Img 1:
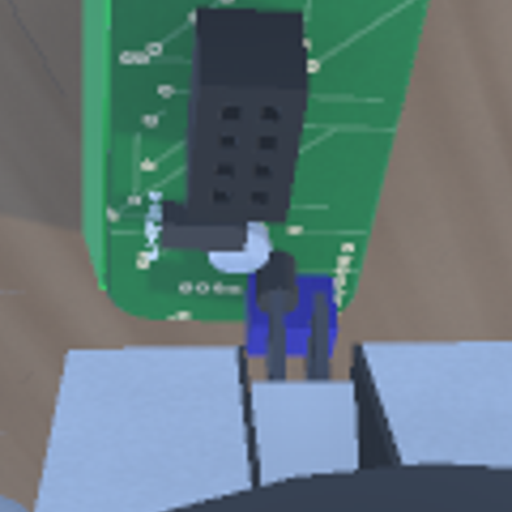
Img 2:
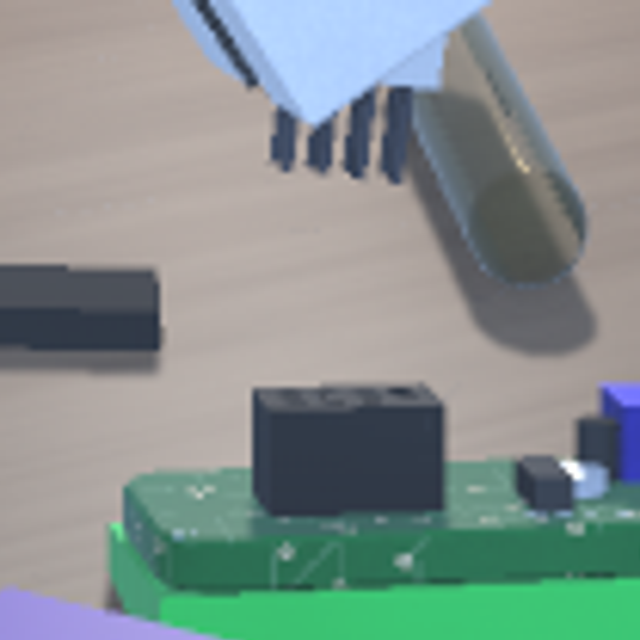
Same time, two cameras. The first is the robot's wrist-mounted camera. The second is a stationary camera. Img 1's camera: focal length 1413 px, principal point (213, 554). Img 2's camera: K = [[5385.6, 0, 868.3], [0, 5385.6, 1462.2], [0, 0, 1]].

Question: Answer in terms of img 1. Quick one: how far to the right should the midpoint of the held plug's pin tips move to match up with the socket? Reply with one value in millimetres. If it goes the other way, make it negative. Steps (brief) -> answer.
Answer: Tip at (294, 328), socket at (245, 158)
Gap along the axis ≈ 20.0 mm
Pushed straight in, it lands at (283, 156)
Its miss has a component of 38.0 px to the right
Scale that way ≈ 10.87 px/mm
Offset = 38.0 / 10.87 = 3.5 mm
So: -3.5
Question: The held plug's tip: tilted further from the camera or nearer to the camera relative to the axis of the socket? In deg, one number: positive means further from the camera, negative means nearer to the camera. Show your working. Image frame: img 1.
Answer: If it were straight, the held plug would be seen about 51° from end-on
It's seen about 59° from end-on
Its back end leans 59 - 51 = 8° further from the camera, so its tip points nearer to the camera
So: -8
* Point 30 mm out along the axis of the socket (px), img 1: (258, 426)
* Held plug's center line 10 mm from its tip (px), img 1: (297, 433)
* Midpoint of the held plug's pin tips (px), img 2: (335, 173)
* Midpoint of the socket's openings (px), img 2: (348, 396)
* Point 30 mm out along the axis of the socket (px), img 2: (346, 68)
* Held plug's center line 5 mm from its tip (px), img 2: (342, 118)
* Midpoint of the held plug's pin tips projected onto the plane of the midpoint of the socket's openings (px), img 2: (337, 388)
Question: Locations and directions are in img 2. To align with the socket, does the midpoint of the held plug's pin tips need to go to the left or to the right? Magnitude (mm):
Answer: 1.0 mm right
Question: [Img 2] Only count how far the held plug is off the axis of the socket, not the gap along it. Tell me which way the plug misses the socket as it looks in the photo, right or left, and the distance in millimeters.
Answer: Left, 1.0 millimeters
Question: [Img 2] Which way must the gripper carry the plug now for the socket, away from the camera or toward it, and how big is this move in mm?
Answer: Toward the camera, 3.3 mm.
